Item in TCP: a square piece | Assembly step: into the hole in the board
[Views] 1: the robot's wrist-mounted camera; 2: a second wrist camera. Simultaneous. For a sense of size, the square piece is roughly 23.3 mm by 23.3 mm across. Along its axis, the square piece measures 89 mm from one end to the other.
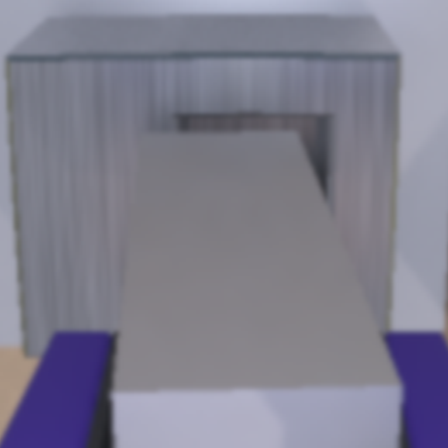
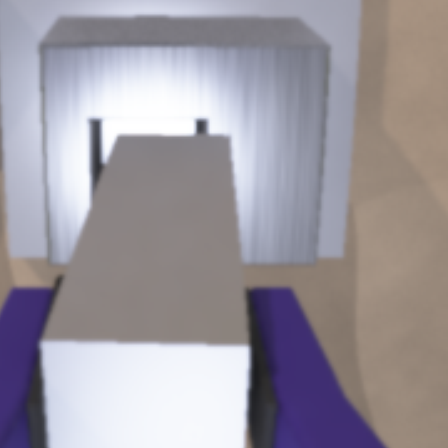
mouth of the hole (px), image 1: [253, 192]
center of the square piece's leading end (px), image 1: [218, 207]
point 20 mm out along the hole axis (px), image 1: [253, 231]
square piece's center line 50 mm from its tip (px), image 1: [234, 334]
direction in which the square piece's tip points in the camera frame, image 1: [-0.06, -0.38, 0.93]
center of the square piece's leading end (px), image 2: [173, 187]
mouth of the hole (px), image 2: [148, 174]
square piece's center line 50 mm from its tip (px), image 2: [161, 288]
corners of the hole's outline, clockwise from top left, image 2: [92, 121], [204, 121], [201, 225], [94, 225]
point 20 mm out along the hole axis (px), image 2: [147, 205]
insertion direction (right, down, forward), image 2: [0.00, -0.42, 0.91]
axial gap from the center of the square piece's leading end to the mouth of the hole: 8.4 mm
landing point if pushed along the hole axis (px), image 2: [172, 174]
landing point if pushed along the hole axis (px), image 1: [219, 192]

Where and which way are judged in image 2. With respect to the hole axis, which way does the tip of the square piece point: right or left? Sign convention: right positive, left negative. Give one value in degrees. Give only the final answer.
3.3

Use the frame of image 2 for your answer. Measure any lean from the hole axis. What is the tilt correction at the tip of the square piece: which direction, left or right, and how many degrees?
Left, 3.3°

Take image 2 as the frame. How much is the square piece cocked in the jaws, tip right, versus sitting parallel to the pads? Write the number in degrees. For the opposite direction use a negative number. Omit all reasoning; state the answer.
3.3

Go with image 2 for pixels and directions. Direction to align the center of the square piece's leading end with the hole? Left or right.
left

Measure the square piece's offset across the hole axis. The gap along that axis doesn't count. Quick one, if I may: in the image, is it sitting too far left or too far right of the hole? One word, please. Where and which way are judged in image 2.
right

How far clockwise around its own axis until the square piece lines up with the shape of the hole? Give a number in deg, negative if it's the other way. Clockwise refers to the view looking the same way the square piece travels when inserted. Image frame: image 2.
0.0
